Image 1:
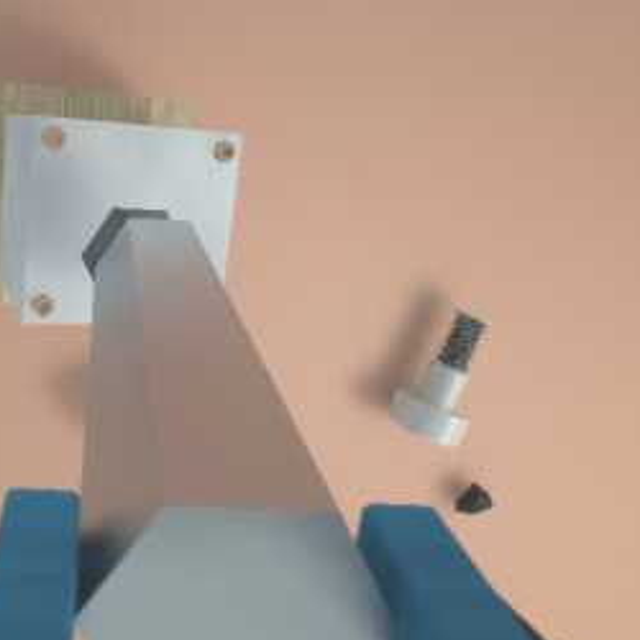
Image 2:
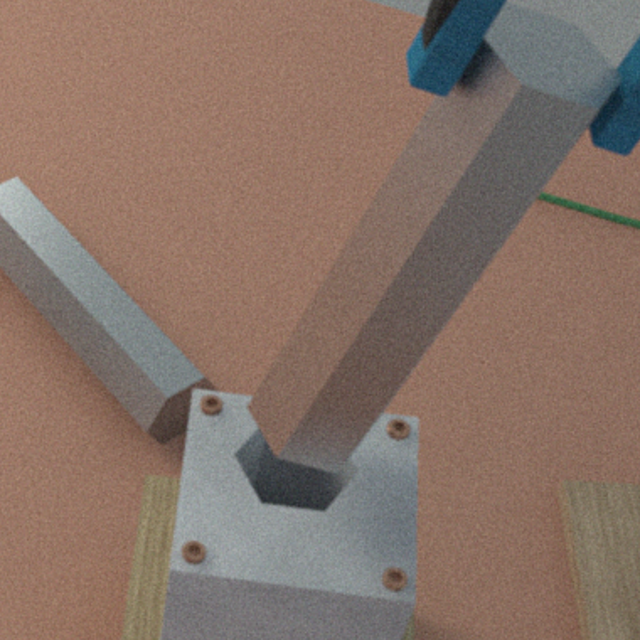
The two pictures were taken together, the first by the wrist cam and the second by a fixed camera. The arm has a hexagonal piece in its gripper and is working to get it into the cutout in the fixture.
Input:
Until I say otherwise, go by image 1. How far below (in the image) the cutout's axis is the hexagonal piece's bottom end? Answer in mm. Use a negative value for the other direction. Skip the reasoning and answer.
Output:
0.0
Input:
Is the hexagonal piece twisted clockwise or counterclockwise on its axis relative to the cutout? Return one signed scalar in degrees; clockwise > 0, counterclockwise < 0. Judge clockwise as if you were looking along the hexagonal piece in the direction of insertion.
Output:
-3
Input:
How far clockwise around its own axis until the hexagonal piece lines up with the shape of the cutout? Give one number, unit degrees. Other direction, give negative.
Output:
+3
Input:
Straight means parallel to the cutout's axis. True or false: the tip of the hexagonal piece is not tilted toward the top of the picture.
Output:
False
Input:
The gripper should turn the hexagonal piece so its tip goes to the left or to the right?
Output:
So the tip goes to the left.
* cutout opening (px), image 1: (135, 257)
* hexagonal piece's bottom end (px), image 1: (155, 270)
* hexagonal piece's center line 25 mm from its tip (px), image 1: (162, 302)
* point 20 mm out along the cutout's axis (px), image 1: (158, 272)
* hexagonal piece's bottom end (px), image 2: (305, 423)
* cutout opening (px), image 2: (296, 462)
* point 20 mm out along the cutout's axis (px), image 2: (307, 417)
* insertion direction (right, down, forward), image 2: [-0.04, 0.60, 0.80]
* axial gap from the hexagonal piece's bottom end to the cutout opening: 17.5 mm
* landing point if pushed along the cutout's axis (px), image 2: (296, 462)
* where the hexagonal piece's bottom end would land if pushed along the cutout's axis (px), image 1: (135, 257)
